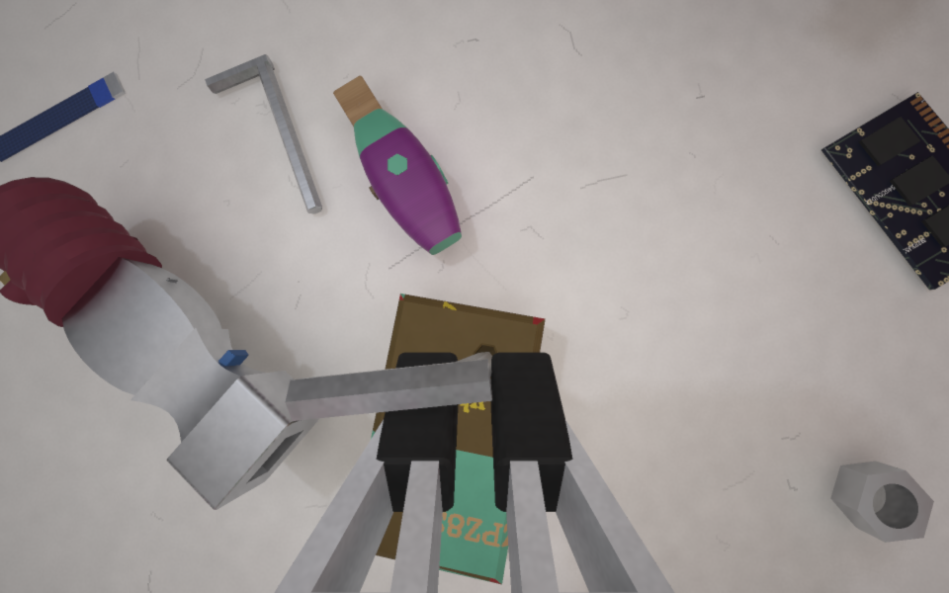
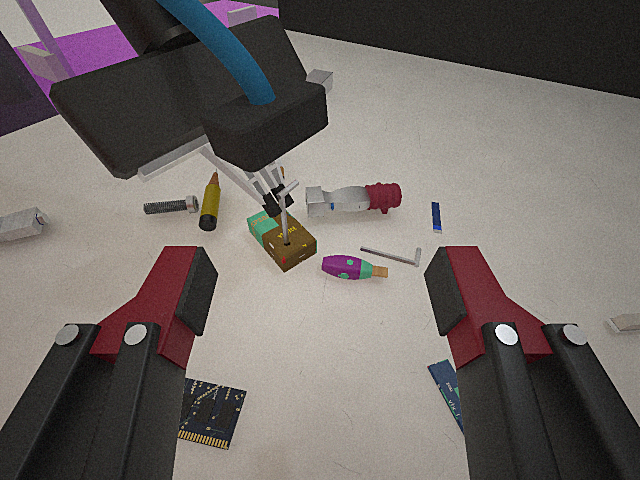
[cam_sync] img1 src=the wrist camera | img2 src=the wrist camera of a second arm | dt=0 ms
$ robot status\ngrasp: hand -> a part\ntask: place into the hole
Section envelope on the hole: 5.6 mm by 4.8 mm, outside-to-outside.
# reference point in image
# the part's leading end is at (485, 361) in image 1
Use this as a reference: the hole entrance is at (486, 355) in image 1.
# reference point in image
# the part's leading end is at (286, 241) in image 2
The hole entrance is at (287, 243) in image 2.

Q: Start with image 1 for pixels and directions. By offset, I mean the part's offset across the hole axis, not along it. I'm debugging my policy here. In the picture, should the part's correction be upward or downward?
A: Upward
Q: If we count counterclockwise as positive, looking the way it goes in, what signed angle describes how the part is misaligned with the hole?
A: 16°
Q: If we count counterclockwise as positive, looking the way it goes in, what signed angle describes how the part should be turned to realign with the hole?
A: -16°
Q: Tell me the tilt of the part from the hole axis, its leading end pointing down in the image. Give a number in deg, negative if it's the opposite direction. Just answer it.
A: 0
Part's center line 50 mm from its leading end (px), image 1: (469, 378)
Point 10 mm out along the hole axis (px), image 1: (484, 356)
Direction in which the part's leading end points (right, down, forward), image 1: [0.06, 0.12, 0.99]
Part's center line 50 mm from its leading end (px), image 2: (281, 199)
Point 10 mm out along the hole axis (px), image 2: (286, 236)
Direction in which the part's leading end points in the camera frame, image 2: [-0.02, 0.65, 0.76]
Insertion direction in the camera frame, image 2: [-0.02, 0.65, 0.76]
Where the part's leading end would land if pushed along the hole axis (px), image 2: (286, 242)
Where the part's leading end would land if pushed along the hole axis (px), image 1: (485, 360)
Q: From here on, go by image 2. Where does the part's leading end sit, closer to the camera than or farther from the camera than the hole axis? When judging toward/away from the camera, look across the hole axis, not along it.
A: Farther
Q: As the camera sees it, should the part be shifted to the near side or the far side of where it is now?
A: the near side
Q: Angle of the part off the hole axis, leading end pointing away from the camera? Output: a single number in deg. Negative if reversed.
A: 0
